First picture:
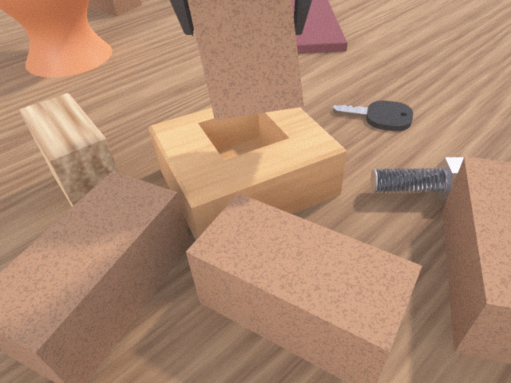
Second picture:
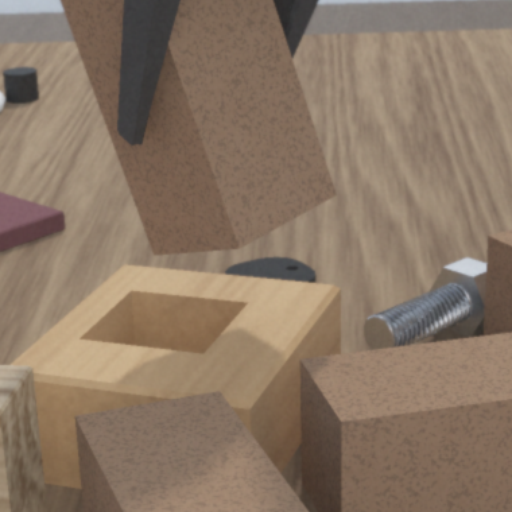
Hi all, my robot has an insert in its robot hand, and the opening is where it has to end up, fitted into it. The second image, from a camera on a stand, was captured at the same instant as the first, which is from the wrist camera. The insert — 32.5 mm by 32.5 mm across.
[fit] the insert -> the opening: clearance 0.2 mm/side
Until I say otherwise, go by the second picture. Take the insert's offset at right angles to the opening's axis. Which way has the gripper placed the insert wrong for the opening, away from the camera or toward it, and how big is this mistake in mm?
Toward the camera, 8.1 mm.

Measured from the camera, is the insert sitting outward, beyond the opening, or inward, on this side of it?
Inward

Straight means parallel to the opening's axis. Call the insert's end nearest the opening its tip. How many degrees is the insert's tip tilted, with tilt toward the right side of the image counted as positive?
16.9°

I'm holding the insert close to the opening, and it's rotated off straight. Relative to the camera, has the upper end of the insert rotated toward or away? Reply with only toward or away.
away

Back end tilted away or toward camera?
away

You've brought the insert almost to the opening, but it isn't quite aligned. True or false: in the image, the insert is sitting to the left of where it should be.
False

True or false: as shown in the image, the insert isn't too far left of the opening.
True

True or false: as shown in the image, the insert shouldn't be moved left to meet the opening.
False
